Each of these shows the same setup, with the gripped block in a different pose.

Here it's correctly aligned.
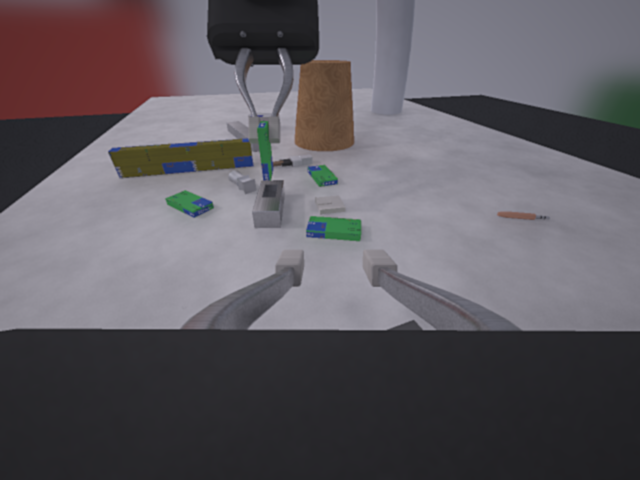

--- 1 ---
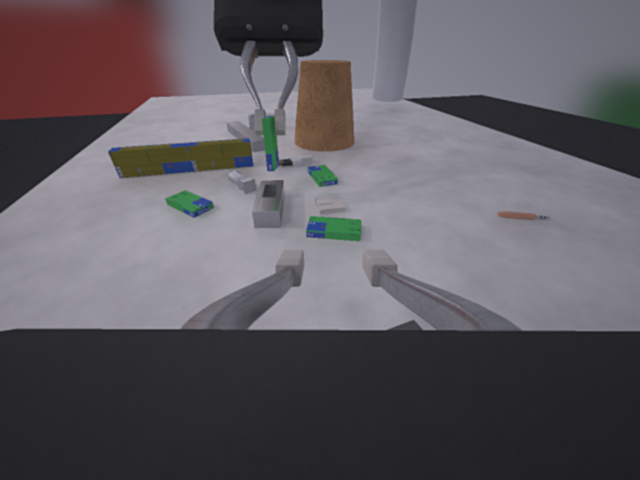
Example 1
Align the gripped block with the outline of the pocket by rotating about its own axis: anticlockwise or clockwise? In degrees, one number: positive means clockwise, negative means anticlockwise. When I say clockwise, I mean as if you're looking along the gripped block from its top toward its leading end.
-5

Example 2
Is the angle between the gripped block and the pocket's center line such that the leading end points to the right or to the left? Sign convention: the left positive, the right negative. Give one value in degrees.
0

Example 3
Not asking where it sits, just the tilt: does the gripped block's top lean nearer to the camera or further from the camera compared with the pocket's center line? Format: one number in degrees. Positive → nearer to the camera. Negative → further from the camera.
-7

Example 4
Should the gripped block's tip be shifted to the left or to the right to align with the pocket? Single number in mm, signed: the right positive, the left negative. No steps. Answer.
-6

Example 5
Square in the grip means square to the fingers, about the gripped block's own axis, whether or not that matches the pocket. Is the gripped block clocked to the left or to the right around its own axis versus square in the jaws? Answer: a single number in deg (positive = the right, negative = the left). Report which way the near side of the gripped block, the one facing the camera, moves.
-5
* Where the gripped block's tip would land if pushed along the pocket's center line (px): [275, 185]
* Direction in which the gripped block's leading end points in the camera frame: [0.02, 0.88, 0.48]

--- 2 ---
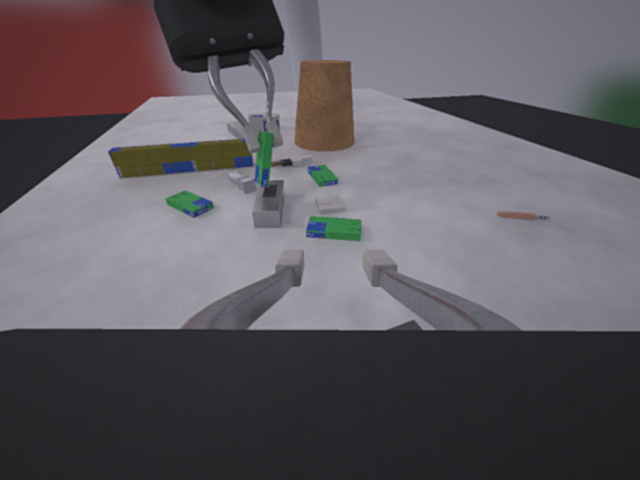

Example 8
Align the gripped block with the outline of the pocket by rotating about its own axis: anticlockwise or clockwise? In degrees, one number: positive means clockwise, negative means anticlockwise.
22

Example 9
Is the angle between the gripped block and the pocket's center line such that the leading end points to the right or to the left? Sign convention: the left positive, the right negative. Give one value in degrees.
12

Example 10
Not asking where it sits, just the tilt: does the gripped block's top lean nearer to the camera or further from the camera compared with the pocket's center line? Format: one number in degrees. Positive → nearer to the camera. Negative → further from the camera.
-13

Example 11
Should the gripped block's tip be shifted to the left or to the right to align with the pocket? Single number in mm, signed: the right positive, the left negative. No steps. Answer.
8

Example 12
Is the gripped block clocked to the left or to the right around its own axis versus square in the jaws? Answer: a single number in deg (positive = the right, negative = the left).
3
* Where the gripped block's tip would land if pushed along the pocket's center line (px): [262, 194]
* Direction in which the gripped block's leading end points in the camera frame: [-0.16, 0.93, 0.34]

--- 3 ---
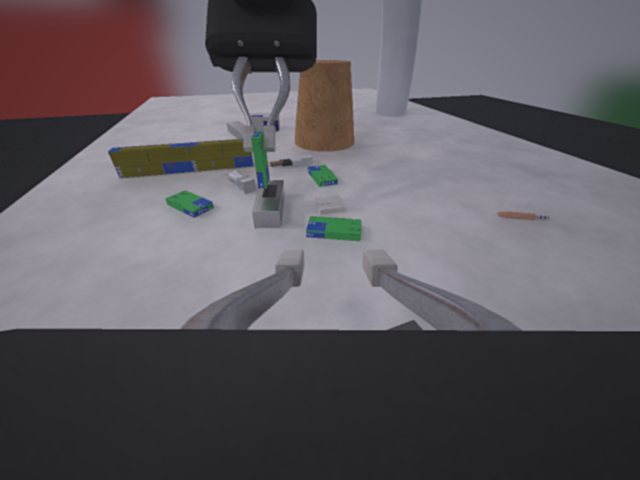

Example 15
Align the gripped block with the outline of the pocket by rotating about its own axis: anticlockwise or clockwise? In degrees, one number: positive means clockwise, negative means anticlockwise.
-2

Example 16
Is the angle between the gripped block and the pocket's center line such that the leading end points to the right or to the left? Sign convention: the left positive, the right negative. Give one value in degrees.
-1

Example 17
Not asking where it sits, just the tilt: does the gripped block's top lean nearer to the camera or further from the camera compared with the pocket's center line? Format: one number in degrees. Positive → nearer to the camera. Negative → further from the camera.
-2

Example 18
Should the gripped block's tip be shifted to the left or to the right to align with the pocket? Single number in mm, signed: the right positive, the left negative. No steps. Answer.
5

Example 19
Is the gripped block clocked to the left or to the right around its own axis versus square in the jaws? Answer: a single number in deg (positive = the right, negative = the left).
0
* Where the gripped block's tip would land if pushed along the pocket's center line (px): [265, 191]
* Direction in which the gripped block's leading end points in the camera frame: [0.02, 0.83, 0.56]

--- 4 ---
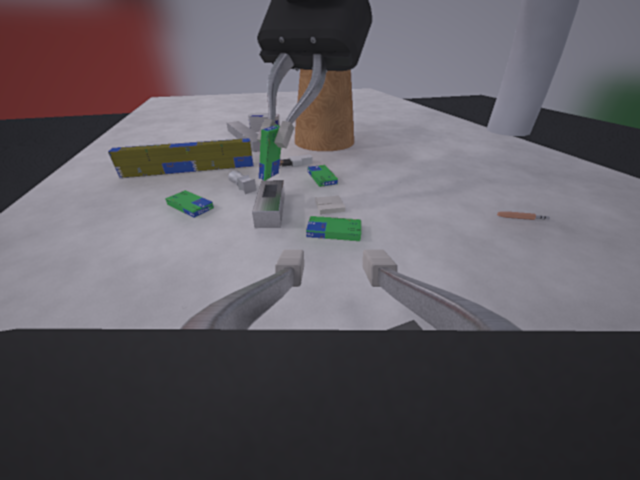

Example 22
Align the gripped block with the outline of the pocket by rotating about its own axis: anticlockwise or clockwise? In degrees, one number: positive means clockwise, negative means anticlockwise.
-30

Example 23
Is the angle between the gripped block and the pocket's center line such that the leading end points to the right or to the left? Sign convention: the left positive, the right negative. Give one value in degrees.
10

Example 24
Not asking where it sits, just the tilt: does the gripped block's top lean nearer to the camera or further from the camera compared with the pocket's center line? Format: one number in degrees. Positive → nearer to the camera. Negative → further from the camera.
4

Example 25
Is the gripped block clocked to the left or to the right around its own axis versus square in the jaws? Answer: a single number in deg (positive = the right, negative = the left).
0
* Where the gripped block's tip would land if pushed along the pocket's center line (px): [270, 187]
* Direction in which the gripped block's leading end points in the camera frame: [-0.18, 0.78, 0.60]

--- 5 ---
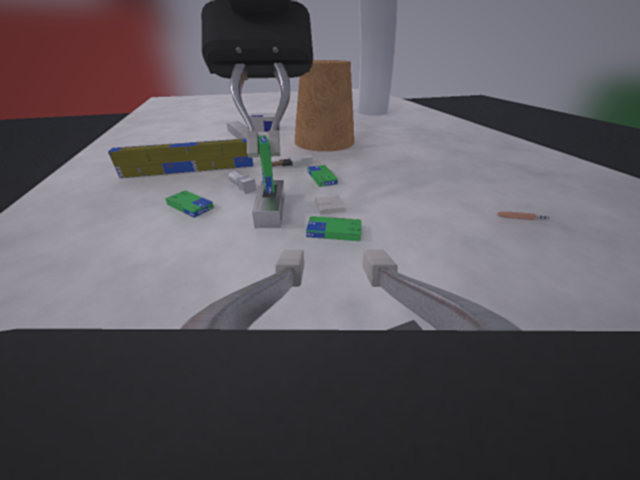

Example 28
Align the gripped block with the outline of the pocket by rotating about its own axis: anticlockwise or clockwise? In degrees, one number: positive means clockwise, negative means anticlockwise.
14

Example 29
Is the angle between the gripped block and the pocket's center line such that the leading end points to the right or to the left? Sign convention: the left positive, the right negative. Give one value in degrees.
0

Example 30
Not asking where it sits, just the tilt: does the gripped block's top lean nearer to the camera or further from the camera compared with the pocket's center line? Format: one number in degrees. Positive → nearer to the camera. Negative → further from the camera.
0

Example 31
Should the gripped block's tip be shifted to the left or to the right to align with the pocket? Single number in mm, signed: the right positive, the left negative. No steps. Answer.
1

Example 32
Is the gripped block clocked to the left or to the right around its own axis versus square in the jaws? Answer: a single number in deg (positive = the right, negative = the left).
10
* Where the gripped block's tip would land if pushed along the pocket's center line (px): [269, 192]
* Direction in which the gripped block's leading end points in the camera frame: [0.00, 0.81, 0.58]

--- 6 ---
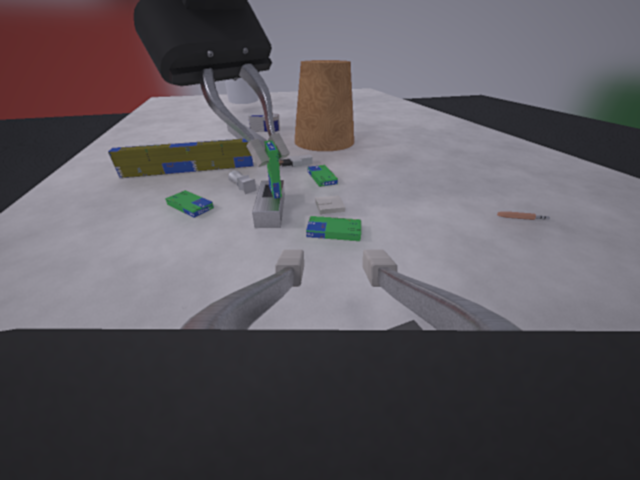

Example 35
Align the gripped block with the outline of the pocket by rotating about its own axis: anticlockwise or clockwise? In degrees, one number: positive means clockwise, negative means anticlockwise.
16

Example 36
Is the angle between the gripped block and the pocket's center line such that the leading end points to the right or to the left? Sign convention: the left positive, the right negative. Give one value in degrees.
0

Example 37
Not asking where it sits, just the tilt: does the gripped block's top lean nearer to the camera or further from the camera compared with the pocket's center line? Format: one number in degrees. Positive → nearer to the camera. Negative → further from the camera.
4

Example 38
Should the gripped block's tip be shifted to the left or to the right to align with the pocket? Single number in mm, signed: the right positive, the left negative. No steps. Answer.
-5

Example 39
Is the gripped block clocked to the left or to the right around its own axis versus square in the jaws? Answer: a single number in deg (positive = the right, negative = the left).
-25
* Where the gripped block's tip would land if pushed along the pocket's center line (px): [275, 193]
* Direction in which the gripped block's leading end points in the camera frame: [-0.01, 0.77, 0.64]

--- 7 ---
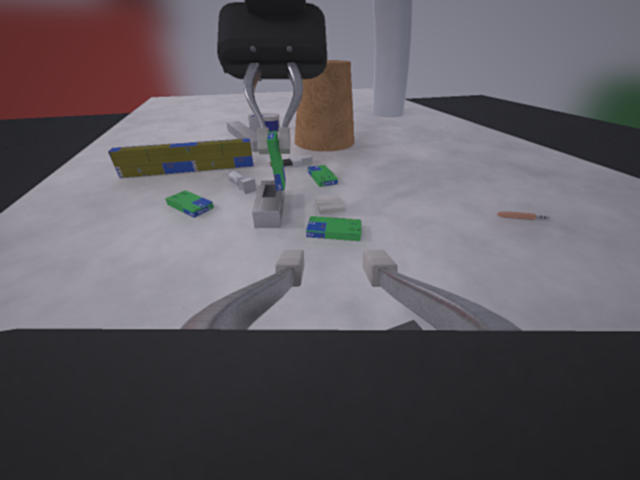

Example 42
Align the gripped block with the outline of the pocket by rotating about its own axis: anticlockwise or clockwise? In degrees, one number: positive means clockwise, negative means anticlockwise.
1

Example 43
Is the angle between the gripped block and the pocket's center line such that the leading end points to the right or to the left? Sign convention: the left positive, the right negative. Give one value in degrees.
-6

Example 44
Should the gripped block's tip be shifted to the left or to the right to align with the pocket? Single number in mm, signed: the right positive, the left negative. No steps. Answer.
-12

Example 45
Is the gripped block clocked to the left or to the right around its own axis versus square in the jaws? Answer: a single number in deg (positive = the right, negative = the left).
0
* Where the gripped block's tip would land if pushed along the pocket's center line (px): [282, 194]
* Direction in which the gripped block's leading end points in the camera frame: [0.10, 0.80, 0.59]
